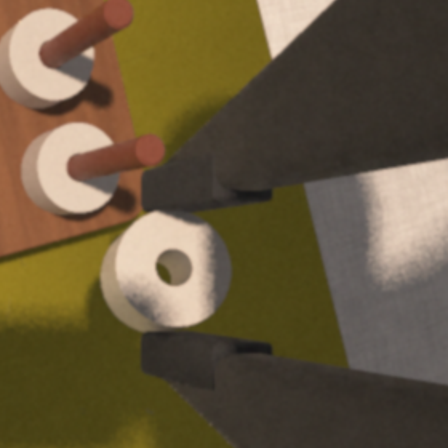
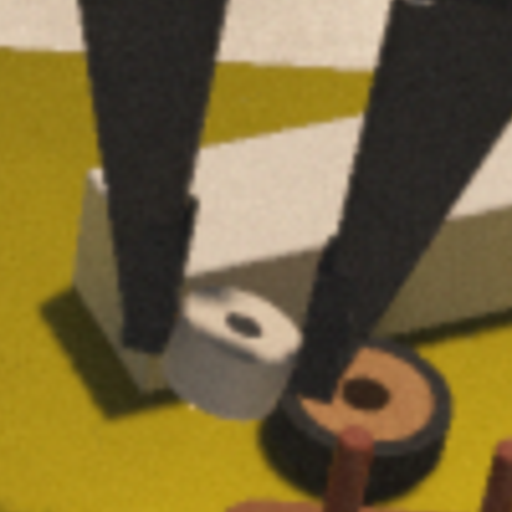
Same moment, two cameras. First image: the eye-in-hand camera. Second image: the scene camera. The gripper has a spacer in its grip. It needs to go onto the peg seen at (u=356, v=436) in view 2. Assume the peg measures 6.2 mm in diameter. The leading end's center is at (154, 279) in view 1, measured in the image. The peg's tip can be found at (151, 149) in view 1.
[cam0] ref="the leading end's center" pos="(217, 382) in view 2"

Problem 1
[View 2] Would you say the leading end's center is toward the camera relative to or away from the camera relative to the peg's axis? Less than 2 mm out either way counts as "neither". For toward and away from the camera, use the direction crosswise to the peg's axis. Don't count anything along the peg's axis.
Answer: Away
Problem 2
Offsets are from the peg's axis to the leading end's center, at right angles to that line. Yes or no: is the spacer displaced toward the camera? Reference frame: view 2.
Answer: No
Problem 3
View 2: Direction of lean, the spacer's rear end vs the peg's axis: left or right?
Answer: Right
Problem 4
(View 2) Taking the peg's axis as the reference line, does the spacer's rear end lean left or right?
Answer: Right
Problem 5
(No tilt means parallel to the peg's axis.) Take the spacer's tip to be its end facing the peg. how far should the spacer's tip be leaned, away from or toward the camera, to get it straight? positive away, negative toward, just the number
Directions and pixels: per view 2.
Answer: +9.8°
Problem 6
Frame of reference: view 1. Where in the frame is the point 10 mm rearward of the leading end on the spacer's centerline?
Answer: (170, 269)
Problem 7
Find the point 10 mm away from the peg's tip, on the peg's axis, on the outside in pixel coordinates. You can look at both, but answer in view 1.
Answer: (177, 143)
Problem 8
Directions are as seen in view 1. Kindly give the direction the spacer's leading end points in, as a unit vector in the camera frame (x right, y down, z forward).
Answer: [-0.12, 0.18, 0.98]
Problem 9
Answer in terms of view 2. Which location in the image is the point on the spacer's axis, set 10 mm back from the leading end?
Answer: (239, 335)
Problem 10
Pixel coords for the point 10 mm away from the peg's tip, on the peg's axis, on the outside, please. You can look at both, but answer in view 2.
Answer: (366, 392)
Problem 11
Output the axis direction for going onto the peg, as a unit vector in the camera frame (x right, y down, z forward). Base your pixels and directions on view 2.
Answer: [-0.11, 0.75, 0.65]
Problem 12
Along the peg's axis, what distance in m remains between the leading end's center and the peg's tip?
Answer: 0.0029 m
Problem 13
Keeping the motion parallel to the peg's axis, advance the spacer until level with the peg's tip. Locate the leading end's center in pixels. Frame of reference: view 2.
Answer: (215, 395)
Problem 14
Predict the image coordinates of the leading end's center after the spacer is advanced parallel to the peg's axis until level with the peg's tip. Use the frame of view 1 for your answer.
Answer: (147, 278)
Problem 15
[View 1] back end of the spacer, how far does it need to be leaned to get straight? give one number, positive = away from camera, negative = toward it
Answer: +9.8°
